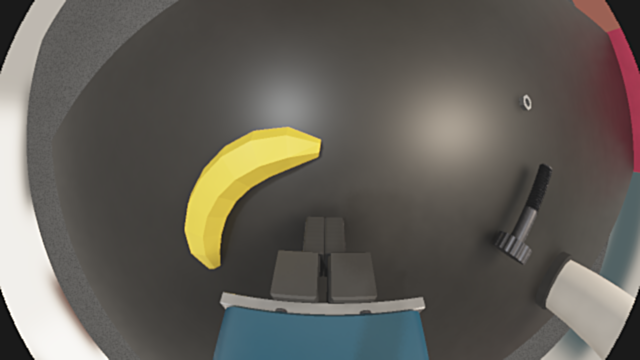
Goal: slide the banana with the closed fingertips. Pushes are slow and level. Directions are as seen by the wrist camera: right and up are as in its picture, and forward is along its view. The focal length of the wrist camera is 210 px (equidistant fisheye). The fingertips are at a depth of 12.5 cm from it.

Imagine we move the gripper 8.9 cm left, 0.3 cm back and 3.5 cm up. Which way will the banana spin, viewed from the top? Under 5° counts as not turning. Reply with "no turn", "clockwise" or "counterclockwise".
counterclockwise

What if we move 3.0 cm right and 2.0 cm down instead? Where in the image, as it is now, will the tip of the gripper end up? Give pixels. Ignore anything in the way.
(371, 259)
